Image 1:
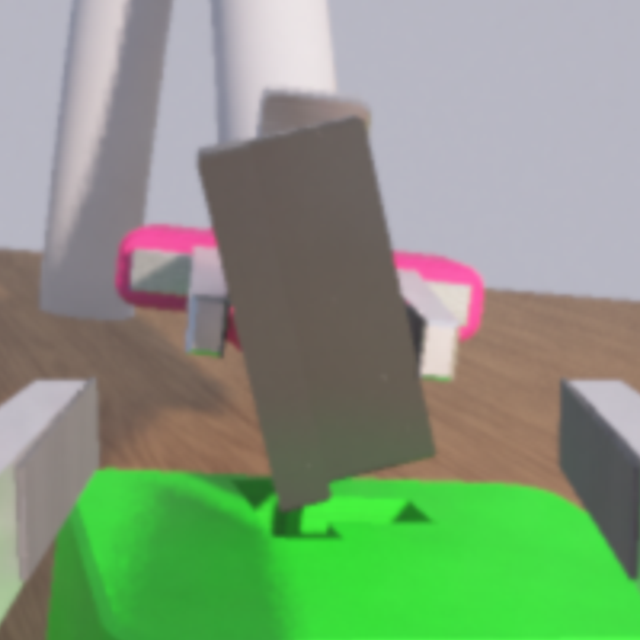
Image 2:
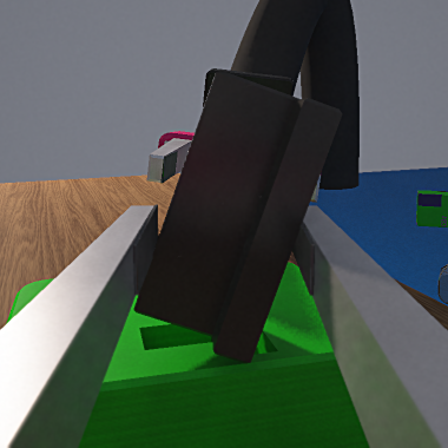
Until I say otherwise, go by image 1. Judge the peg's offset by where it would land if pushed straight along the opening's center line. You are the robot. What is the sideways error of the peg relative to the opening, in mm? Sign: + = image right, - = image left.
+2 mm

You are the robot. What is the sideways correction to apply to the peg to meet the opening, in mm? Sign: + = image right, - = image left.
-2 mm

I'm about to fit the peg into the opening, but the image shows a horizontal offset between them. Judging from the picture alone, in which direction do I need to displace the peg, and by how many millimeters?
Left, 2 mm.

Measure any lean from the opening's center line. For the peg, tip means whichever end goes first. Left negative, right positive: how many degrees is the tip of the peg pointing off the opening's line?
19°

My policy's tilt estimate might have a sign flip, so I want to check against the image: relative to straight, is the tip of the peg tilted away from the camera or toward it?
The tip is tilted away from the camera.

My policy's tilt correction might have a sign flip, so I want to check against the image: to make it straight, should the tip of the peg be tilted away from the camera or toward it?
The tip should be tilted toward the camera.

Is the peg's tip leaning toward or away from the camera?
It's leaning away from the camera.

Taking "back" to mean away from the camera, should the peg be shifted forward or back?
forward

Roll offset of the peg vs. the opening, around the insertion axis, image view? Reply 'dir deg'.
cw 12
